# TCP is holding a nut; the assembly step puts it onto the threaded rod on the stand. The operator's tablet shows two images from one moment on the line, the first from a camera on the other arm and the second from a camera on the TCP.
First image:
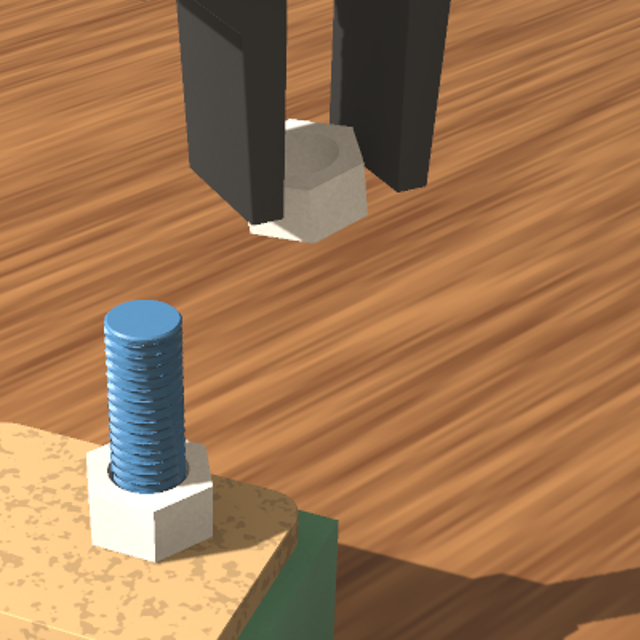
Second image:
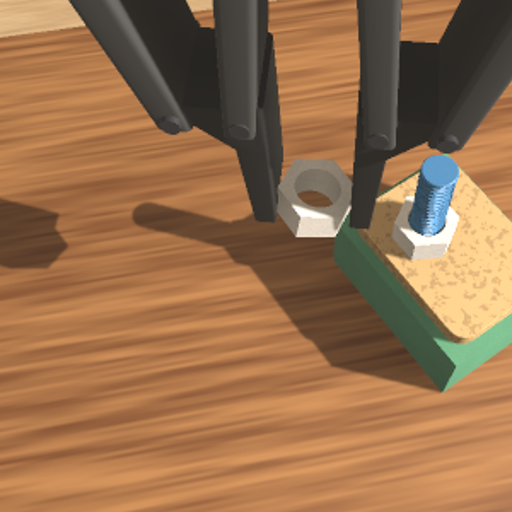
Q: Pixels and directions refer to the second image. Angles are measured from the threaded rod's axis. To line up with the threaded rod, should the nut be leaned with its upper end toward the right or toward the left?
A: Its upper end should be leaned toward the left.

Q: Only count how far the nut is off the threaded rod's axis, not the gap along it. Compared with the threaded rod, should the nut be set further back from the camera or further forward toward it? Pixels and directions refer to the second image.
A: Further back

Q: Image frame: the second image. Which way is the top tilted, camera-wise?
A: Away from the camera.

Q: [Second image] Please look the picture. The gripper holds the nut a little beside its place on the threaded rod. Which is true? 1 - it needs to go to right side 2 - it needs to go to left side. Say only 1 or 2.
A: 1
